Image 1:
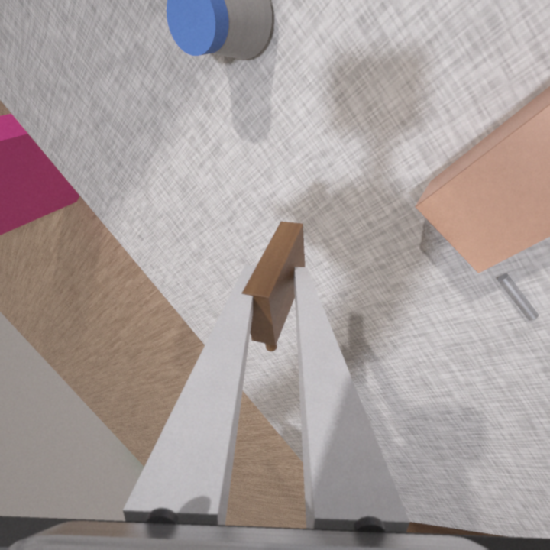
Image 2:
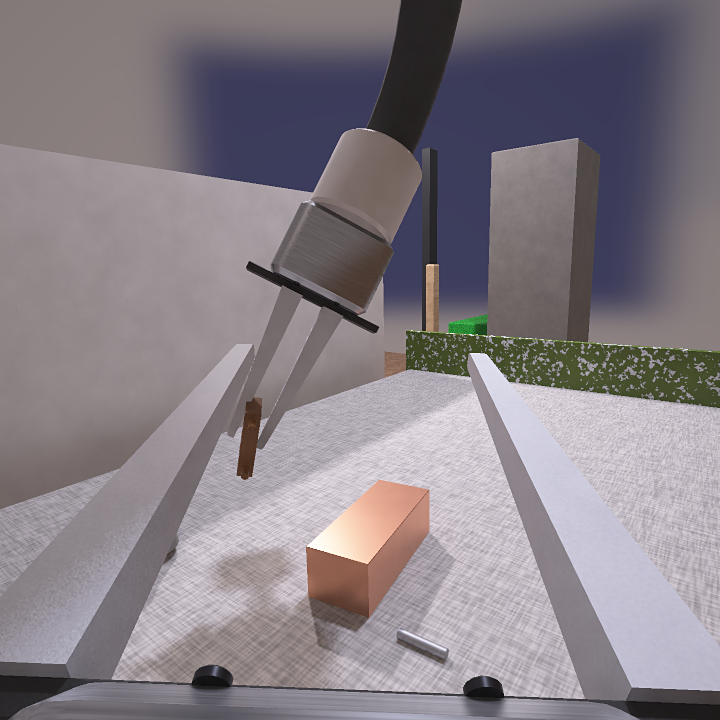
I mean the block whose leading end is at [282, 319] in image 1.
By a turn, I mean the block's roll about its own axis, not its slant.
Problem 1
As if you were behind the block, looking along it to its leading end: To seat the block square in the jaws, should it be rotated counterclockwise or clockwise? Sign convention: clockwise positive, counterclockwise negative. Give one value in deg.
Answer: -17
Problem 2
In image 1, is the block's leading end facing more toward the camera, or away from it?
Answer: Away
